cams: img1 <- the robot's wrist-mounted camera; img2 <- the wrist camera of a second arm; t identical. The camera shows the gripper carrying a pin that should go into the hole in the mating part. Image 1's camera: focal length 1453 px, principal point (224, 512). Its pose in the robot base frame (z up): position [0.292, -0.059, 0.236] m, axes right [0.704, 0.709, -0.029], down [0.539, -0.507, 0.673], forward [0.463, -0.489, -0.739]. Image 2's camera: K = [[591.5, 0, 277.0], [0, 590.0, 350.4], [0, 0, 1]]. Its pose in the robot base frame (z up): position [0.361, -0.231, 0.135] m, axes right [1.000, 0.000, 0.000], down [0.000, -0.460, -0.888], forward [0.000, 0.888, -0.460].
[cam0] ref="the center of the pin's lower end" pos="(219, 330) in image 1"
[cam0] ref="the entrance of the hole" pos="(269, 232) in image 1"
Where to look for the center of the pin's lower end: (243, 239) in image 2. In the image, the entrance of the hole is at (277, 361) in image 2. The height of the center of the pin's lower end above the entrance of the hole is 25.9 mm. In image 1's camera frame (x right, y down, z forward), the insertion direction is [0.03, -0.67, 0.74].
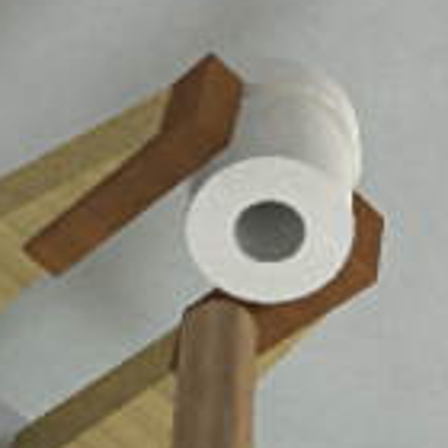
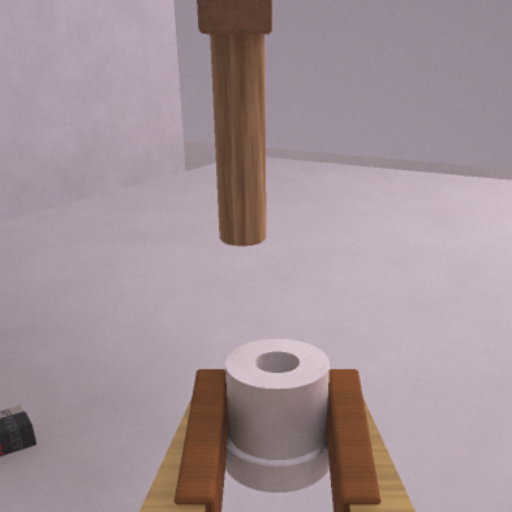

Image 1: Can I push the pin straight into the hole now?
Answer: Not yet. Shift the pin 6 mm right and 3 mm farther from the camera. Then slide it straight in.
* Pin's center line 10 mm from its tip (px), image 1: (215, 385)
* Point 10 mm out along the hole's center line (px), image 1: (268, 276)
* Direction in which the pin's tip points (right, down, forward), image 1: [0.03, -0.67, 0.74]
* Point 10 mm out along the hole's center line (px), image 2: (277, 316)
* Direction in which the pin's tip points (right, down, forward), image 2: [0.00, 0.89, 0.46]
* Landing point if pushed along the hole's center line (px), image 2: (246, 365)
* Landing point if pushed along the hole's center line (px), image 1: (226, 208)
